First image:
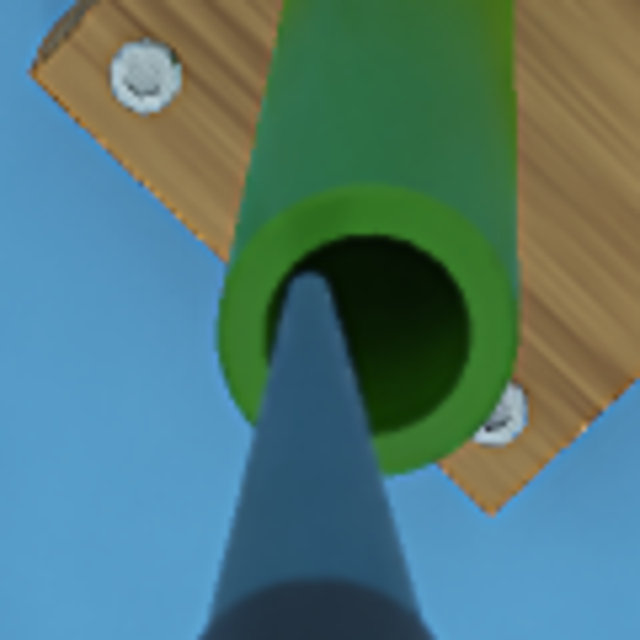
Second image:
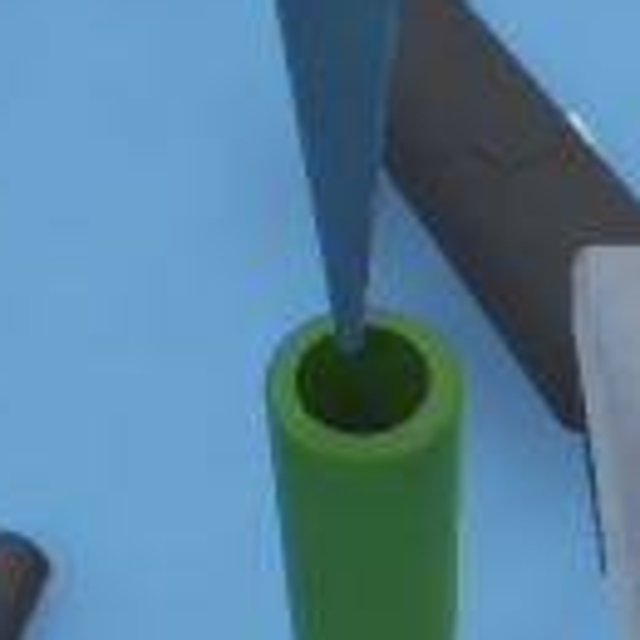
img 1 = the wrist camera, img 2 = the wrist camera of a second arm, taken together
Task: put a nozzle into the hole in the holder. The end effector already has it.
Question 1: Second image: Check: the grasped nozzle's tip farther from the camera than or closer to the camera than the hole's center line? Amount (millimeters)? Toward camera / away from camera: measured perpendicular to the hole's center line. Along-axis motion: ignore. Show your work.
The second image: tip at (349, 341), hole at (362, 379)
The first image: tip at (308, 292), hole at (367, 335)
Let g be the gap along the axis, d the offset away from the second image's camera, and s the offset to the right in the second image
s ≈ -0.8 mm
In the second image it looks 2.8 mm out along the axis: 0.6 g + 0.8 d = 2.8
In the first image it looks -1.8 mm out along the axis: 0.27 g - 0.69 d - 0.67 s = -1.8
Solving: g = 0.1 mm, d = 3.4 mm
So: Farther, 3.4 mm
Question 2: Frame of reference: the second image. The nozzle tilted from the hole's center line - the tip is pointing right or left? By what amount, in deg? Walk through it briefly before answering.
Tip at (349, 341)
30 mm back along its center line: (339, 62)
If it were straight, that would be at (335, 40)
The difference has a component of 3.3 px right
At about 16.48 px/mm, that's 3.3 / 16.48 = 0.2 mm
Its back end leans asin(0.2 / 30) = 0° that way
So: 0°
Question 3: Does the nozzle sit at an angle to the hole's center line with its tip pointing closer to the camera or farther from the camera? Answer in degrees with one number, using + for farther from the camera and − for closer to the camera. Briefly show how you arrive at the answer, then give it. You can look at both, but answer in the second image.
If it were straight, the nozzle would be seen about 38° from end-on
It's seen about 34° from end-on
Its back end leans 38 - 34 = 4° closer to the camera, so its tip points farther from the camera
So: 4
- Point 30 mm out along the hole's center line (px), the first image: (347, 537)
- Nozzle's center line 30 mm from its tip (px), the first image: (312, 519)
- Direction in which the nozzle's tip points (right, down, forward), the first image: [0.08, -0.47, 0.88]
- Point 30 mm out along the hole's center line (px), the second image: (349, 81)
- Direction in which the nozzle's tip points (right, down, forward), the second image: [-0.03, 0.49, 0.87]
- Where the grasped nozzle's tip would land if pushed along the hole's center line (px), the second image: (349, 342)
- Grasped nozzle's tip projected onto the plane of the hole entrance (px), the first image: (308, 291)
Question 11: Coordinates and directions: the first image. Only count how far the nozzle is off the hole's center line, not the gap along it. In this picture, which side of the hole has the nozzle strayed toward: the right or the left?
It has strayed toward the left.
